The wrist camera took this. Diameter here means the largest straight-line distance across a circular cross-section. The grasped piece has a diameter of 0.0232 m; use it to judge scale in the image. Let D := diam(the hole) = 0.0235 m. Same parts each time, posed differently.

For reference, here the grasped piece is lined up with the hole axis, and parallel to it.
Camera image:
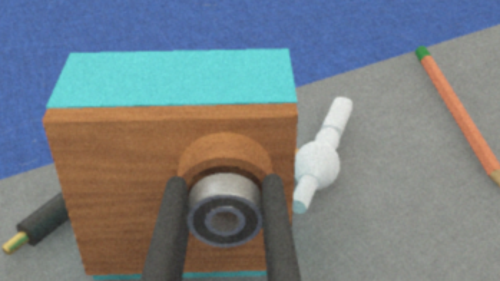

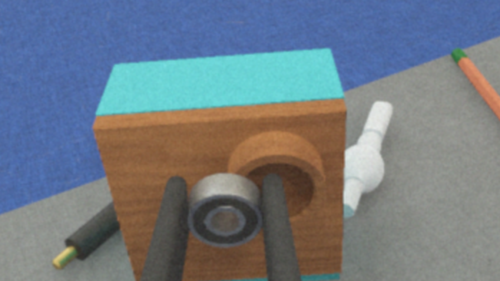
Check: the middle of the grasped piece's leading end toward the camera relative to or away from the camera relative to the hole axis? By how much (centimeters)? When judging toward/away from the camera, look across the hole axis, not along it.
away, 0.12 cm
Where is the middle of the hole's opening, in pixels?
[276, 194]
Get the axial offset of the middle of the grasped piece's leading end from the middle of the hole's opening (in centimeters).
0.11 cm

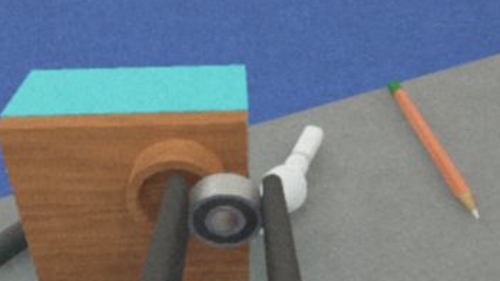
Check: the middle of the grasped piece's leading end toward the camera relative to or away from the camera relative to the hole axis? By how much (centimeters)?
toward, 0.27 cm
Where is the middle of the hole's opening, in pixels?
[175, 202]
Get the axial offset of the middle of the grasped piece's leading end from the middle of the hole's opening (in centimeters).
0.17 cm

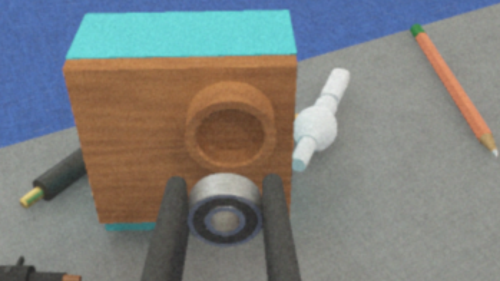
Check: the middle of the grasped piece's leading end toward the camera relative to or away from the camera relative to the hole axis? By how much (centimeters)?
away, 0.47 cm
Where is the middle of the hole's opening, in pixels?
[230, 139]
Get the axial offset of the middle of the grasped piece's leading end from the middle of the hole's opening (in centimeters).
2.61 cm

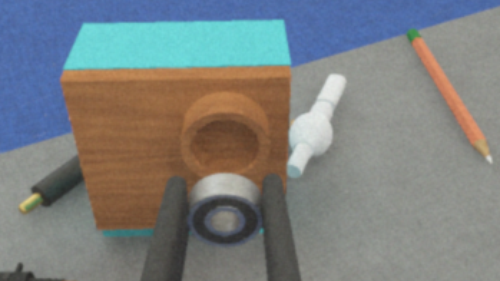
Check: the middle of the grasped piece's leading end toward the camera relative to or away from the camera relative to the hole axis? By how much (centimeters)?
0.00 cm
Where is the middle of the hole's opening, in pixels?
[225, 149]
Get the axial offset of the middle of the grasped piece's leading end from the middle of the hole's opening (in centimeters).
2.66 cm

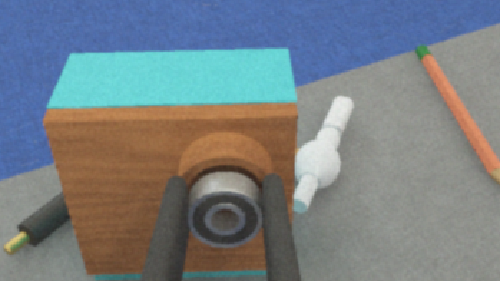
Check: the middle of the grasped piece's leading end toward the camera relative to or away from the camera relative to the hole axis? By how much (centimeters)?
toward, 0.01 cm
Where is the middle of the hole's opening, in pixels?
[225, 195]
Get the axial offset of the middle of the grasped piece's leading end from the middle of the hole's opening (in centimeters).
0.30 cm

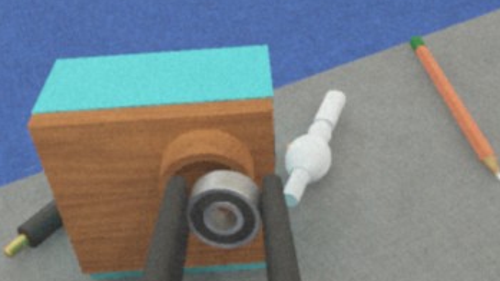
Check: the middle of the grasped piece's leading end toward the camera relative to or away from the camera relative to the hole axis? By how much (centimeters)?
toward, 0.25 cm
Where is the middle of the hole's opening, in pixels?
[206, 190]
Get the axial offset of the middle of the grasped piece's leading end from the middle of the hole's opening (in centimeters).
0.76 cm

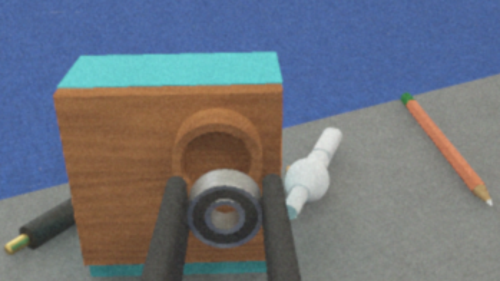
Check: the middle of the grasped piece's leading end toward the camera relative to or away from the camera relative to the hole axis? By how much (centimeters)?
away, 0.20 cm
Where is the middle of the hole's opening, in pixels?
[217, 164]
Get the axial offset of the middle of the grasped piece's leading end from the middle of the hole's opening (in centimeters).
2.03 cm
